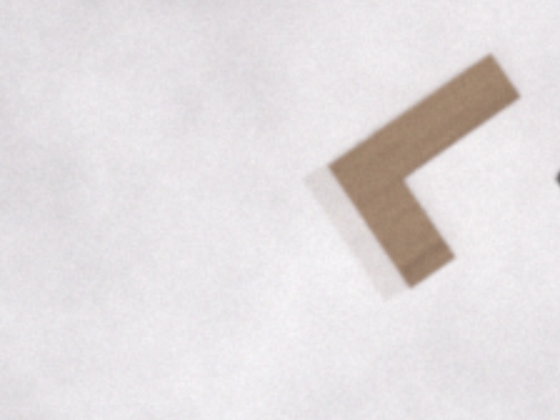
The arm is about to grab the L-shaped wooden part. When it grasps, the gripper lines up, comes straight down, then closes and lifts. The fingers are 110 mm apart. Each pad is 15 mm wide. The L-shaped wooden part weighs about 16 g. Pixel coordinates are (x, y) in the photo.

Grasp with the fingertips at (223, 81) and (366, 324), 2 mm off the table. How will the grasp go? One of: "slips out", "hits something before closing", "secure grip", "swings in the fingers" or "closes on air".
closes on air
